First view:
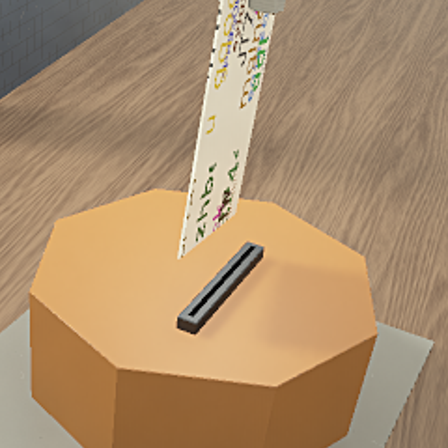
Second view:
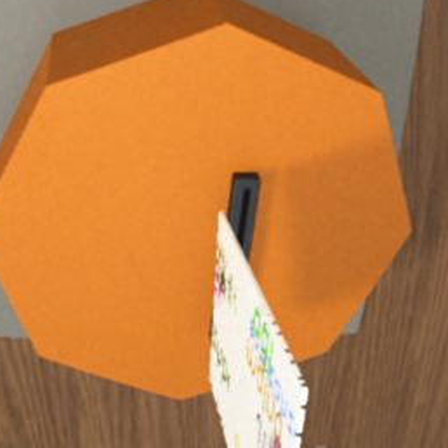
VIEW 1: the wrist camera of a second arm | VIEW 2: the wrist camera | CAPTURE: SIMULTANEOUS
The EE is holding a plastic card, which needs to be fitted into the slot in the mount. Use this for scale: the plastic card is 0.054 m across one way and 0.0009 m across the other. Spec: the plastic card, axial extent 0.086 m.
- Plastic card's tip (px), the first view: [208, 234]
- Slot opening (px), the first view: [223, 279]
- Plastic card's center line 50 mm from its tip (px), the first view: [234, 92]
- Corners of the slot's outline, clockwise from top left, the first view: [250, 245], [255, 247], [193, 316], [187, 314]
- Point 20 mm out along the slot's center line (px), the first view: [231, 231]
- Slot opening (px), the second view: [235, 268]
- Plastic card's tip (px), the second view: [216, 299]
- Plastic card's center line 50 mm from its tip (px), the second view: [251, 399]
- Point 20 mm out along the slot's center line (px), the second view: [248, 308]
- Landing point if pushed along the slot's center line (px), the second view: [208, 268]
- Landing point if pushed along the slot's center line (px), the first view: [203, 271]
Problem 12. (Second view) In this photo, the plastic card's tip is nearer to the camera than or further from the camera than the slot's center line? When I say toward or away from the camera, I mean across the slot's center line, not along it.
Nearer
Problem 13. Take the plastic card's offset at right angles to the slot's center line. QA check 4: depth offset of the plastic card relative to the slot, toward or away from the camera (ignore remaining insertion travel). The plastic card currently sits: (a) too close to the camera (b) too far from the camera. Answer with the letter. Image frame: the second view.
a
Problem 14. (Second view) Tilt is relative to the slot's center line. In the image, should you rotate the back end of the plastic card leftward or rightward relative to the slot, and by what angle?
Leftward, 2°
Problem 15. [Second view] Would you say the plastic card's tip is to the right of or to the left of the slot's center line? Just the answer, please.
Left
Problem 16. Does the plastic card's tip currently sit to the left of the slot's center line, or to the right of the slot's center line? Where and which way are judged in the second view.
Left
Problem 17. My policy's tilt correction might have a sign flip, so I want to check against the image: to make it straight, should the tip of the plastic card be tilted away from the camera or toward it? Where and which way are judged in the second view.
The tip should be tilted toward the camera.
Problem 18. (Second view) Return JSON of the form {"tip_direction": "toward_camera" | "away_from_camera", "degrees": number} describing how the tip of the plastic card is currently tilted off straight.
{"tip_direction": "away_from_camera", "degrees": 9}
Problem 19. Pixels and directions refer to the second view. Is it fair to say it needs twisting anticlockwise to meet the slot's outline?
No
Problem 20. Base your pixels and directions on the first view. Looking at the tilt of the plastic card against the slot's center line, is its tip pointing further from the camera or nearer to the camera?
Nearer
